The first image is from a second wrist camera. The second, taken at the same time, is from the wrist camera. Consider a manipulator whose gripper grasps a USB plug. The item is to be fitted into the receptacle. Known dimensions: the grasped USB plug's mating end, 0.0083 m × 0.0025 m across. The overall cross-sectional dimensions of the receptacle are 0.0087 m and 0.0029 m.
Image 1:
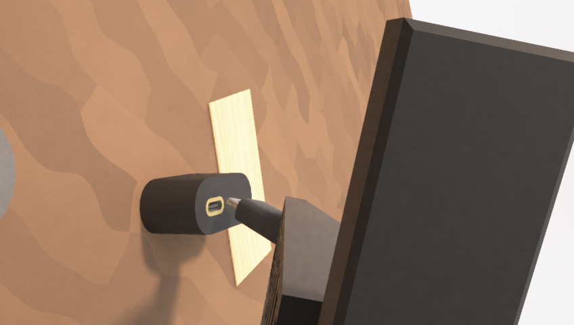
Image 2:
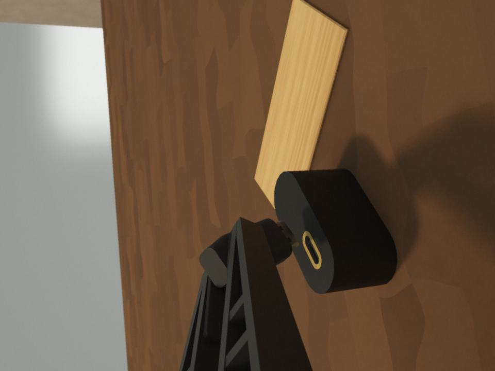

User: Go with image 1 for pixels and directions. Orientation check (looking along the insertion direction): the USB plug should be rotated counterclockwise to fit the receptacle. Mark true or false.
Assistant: True
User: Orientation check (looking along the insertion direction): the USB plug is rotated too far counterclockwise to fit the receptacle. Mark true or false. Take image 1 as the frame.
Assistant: False
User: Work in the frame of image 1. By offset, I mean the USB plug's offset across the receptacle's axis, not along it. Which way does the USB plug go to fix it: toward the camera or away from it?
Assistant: Toward the camera, 6.1 mm.
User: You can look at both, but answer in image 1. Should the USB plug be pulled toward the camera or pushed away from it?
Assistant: pulled
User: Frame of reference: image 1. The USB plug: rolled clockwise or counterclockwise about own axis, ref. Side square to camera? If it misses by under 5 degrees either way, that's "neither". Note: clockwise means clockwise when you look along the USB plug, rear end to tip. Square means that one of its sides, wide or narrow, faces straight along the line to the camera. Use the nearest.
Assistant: Counterclockwise
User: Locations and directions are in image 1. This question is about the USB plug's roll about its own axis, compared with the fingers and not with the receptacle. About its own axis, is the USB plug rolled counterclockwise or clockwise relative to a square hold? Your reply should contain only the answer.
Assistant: Clockwise
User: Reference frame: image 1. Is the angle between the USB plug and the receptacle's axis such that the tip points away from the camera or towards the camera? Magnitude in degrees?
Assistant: 26 degrees away
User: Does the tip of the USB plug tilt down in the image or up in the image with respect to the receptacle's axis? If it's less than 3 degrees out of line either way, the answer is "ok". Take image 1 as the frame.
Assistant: Up
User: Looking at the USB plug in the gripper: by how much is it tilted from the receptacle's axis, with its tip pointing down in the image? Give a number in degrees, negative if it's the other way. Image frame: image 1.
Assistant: -20
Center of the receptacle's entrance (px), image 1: (215, 206)
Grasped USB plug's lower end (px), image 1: (236, 202)
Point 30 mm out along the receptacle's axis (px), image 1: (309, 206)
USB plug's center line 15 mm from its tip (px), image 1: (266, 219)
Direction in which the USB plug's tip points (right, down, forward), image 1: [-0.64, -0.28, 0.72]
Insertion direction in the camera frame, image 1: [-0.93, 0.03, 0.37]
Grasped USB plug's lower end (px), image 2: (288, 233)
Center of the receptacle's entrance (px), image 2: (311, 249)
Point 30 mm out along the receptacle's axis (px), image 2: (200, 262)
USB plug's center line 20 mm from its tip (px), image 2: (244, 253)
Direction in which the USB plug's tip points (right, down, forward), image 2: [0.57, -0.16, 0.80]
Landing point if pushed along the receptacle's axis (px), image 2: (302, 232)
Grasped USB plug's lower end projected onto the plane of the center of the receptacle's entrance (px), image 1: (224, 202)
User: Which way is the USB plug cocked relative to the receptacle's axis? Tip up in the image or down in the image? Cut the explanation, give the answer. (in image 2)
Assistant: Up
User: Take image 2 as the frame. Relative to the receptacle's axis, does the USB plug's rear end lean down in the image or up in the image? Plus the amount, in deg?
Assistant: 11 degrees down
